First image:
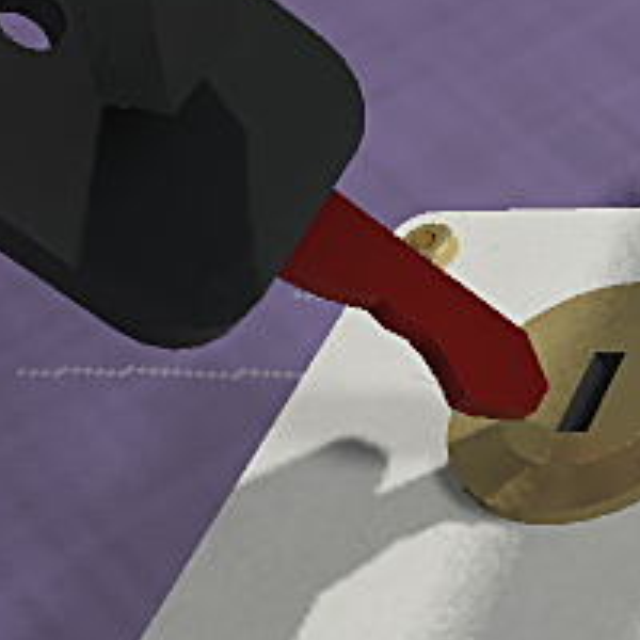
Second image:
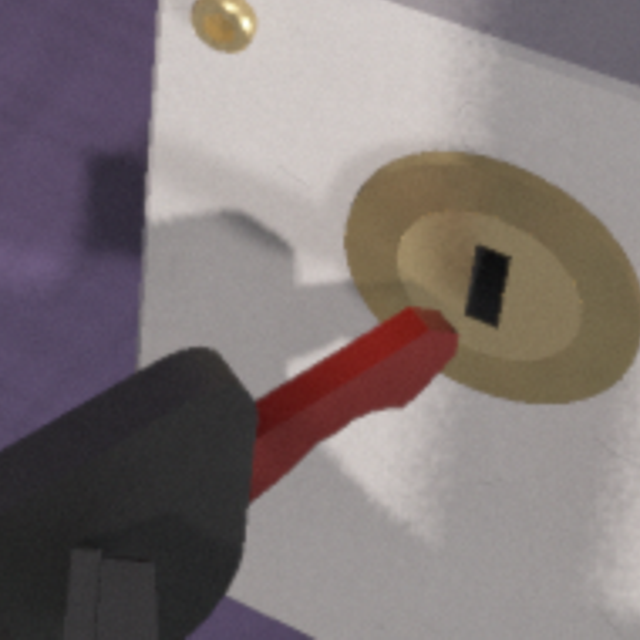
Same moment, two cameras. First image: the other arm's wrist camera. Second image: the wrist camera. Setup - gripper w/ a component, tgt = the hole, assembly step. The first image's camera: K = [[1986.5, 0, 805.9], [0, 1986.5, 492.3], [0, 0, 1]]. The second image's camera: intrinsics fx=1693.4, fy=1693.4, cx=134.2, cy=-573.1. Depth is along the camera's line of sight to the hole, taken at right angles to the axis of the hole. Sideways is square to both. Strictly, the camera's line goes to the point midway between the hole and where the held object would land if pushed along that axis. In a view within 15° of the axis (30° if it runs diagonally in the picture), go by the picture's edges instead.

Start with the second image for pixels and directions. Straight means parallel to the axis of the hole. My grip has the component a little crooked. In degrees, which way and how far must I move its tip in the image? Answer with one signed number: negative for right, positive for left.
32.0°
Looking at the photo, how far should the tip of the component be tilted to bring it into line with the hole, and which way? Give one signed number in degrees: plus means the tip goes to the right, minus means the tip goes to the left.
-32.0°
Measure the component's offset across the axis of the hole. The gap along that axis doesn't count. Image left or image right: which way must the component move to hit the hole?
Image right
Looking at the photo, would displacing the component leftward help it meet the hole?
No
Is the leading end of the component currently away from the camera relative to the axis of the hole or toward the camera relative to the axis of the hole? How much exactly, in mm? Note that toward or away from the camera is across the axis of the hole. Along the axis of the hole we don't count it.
3.3 mm away
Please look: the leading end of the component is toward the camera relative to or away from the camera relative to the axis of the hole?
Away
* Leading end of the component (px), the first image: x=535, y=404
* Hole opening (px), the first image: x=591, y=392
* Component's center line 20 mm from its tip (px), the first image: x=274, y=213
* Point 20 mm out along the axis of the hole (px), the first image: x=460, y=160
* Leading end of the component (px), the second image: x=447, y=331
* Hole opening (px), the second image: x=487, y=286
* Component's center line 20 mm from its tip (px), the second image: x=211, y=480
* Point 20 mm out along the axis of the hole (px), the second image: x=405, y=549
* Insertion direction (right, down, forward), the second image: [0.42, -0.35, 0.84]
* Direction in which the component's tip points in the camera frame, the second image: [0.84, -0.20, 0.51]
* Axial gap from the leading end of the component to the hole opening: 2.2 mm
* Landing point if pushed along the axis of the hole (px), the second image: x=455, y=306
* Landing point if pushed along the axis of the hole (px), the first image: x=548, y=426
